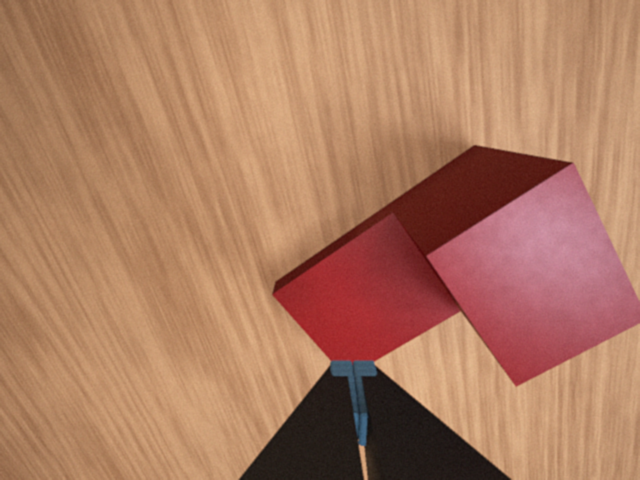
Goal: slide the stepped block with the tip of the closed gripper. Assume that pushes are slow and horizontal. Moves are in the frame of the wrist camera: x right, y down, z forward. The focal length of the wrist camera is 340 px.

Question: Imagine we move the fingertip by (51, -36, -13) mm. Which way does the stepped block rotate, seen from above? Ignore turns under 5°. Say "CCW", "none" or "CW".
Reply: none

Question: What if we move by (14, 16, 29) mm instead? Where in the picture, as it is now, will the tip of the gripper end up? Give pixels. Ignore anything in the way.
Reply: (379, 385)

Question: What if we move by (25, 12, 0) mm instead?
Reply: (430, 413)
